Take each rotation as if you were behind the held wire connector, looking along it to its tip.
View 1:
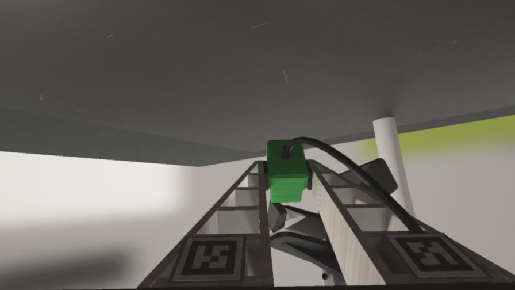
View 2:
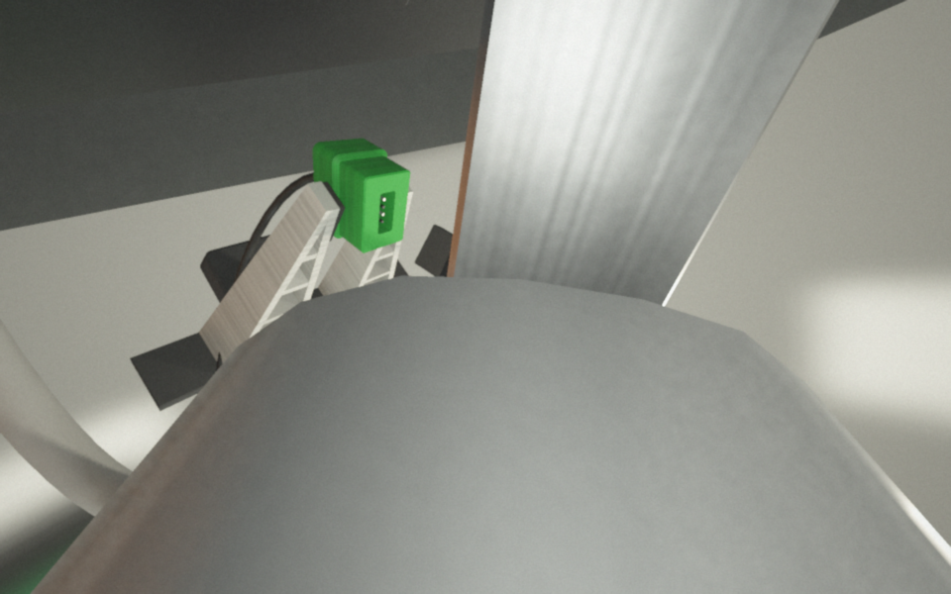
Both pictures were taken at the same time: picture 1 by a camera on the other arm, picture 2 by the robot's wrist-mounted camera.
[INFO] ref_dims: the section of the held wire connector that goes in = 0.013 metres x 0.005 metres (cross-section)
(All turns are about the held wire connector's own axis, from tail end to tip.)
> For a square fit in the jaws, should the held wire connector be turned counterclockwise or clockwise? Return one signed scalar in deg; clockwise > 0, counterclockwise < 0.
-30

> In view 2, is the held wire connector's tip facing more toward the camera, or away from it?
Away
